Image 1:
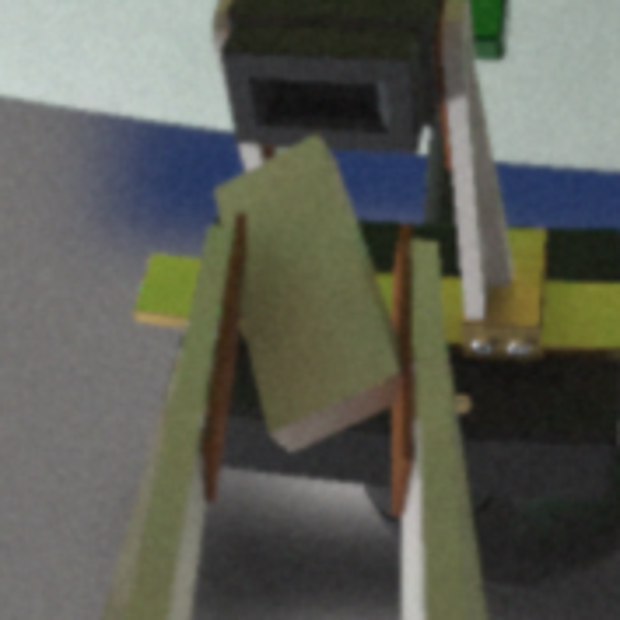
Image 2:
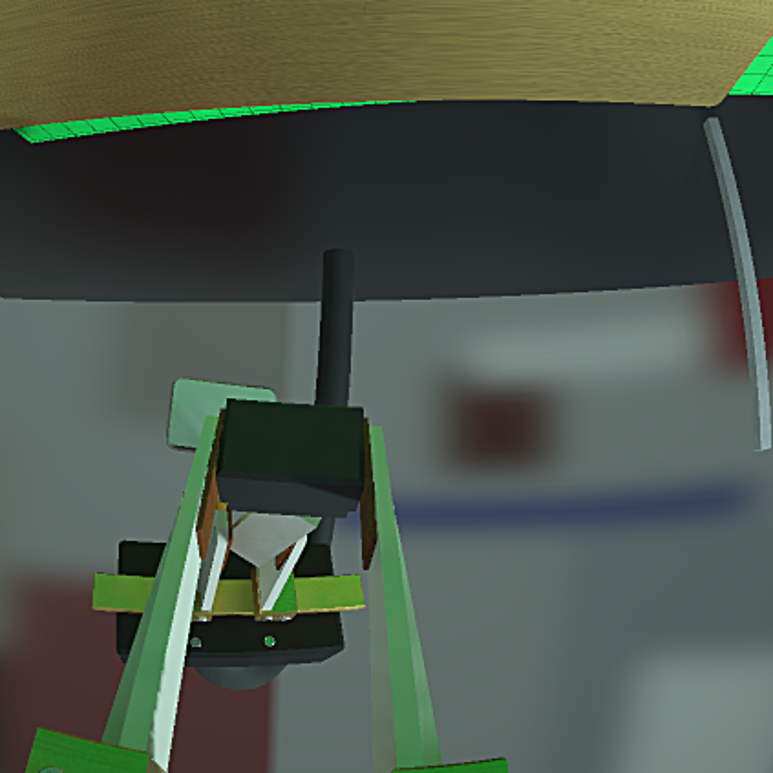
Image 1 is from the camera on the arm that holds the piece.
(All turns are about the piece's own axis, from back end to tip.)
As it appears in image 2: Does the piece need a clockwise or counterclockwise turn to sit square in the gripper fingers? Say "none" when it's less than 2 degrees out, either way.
counterclockwise

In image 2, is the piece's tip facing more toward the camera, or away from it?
toward
